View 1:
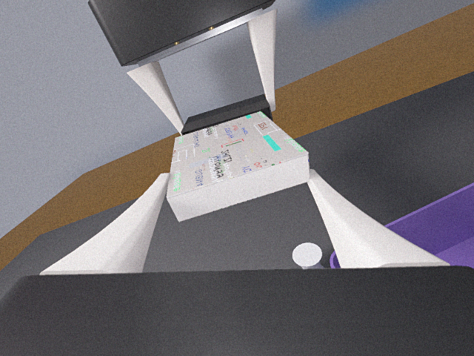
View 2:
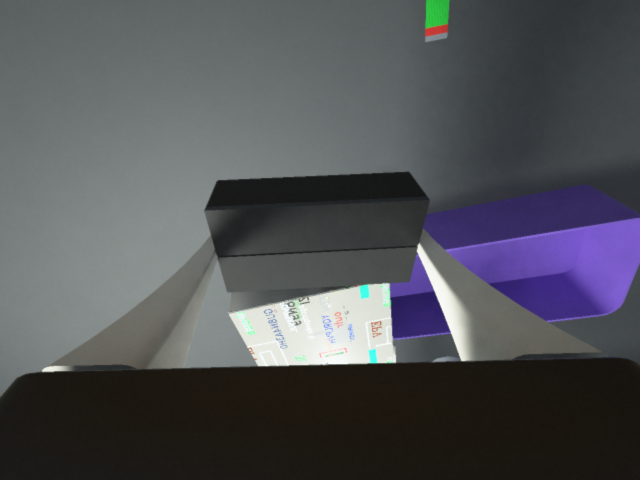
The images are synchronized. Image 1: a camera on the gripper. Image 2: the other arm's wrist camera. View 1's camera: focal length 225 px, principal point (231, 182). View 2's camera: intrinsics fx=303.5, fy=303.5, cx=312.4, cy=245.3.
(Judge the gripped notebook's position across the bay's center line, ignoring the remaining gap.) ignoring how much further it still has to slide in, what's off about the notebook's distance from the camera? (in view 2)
it's too close
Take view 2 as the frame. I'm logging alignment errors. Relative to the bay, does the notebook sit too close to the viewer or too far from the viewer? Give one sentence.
It sits too close to the viewer.
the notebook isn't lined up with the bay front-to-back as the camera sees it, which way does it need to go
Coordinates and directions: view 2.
back, away from the camera
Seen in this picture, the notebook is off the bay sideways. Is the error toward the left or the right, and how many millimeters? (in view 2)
Toward the left, 6.6 mm
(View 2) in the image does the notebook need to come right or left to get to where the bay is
right
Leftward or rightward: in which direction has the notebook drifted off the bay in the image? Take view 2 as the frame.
Leftward
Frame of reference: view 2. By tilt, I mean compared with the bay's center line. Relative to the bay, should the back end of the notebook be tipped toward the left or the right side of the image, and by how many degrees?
Toward the left side, 10 degrees
